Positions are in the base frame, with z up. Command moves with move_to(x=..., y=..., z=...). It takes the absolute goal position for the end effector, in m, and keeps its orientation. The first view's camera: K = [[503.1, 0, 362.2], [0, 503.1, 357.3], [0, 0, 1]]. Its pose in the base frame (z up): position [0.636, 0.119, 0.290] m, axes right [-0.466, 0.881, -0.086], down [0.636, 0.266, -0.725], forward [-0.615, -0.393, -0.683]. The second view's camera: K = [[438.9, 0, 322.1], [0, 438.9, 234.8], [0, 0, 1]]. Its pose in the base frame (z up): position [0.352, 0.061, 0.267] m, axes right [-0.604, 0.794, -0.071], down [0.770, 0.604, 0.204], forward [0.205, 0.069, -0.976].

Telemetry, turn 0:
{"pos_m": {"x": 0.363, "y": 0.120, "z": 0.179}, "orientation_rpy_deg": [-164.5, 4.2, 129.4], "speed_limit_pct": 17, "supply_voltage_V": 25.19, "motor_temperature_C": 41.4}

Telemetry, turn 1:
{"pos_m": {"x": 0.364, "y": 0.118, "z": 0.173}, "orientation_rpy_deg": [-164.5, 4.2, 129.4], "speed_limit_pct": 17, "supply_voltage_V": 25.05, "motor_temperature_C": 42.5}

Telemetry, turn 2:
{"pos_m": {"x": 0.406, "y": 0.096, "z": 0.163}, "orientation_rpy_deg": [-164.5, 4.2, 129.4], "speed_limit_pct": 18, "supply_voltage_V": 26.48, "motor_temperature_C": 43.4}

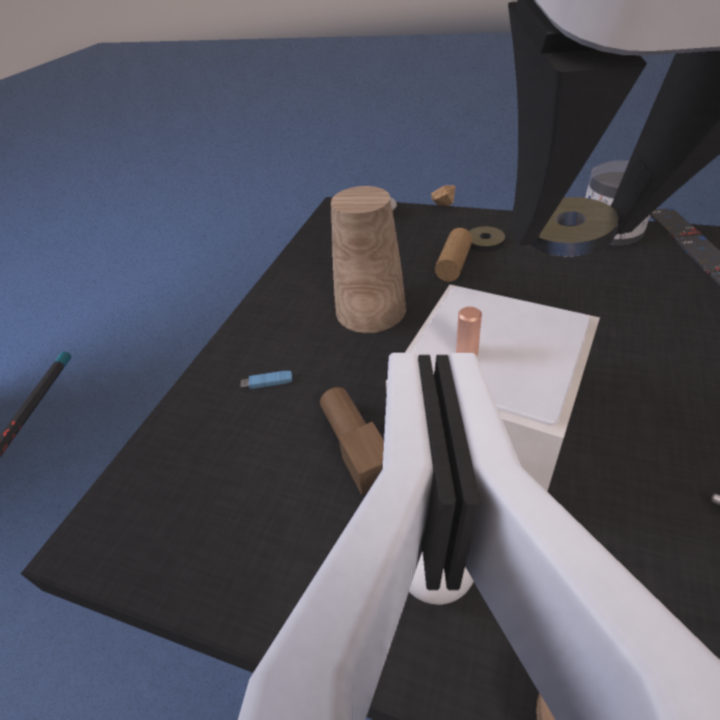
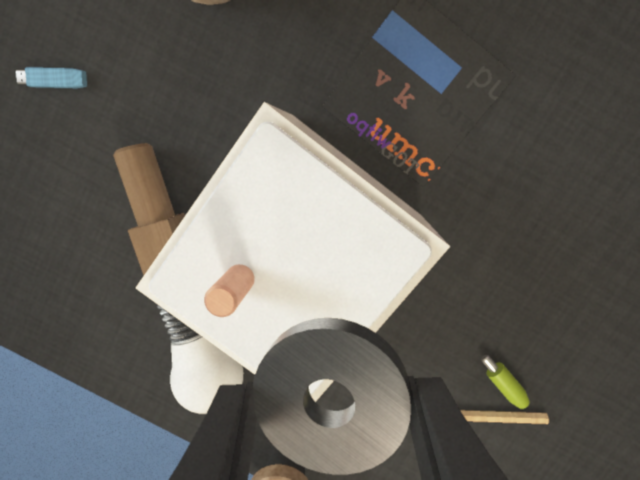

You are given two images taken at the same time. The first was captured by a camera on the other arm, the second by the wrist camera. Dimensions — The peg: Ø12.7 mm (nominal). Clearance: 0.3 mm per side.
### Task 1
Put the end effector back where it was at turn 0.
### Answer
move_to(x=0.363, y=0.120, z=0.179)
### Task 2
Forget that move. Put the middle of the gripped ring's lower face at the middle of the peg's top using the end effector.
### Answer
move_to(x=0.427, y=0.057, z=0.119)
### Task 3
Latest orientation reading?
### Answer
[-164.5, 4.2, 129.4]
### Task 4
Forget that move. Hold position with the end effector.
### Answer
move_to(x=0.406, y=0.096, z=0.163)
